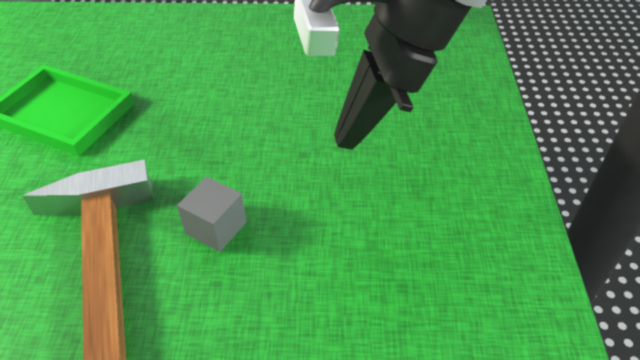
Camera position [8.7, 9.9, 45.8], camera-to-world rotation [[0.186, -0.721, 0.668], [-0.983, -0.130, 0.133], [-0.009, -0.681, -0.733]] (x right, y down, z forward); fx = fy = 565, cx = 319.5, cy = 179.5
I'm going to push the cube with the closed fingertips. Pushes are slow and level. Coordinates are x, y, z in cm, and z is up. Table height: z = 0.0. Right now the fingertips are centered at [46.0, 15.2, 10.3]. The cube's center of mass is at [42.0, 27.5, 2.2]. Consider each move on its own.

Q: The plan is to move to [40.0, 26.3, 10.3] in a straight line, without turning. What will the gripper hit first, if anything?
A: Nothing

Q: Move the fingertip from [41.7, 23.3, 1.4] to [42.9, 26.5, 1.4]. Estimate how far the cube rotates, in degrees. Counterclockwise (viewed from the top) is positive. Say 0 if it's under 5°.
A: 32

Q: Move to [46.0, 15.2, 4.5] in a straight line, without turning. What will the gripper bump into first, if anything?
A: Nothing

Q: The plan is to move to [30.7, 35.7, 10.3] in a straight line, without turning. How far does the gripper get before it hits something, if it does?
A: All the way

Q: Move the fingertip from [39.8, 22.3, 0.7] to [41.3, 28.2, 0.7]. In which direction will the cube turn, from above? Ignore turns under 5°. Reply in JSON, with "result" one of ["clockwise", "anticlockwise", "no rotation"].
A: {"result": "clockwise"}

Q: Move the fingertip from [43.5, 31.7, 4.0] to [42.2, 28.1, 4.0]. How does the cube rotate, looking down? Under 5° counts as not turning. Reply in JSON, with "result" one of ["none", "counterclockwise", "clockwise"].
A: {"result": "none"}

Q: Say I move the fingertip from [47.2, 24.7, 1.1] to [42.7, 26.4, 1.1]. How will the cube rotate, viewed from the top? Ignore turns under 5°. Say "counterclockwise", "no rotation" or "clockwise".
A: clockwise

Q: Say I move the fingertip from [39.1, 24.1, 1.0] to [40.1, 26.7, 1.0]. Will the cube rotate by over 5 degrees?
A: Yes

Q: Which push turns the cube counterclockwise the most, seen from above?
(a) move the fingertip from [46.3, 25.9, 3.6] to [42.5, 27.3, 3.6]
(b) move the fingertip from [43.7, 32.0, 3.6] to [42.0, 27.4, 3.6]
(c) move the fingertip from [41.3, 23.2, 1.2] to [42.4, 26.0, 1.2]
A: (c)
